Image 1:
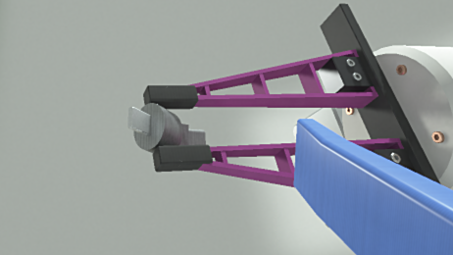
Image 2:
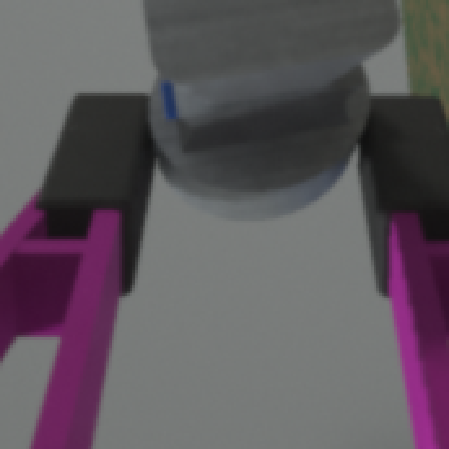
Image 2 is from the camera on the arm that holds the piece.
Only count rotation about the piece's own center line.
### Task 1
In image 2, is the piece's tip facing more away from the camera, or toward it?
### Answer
Away
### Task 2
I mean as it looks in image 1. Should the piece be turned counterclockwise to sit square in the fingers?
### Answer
Yes
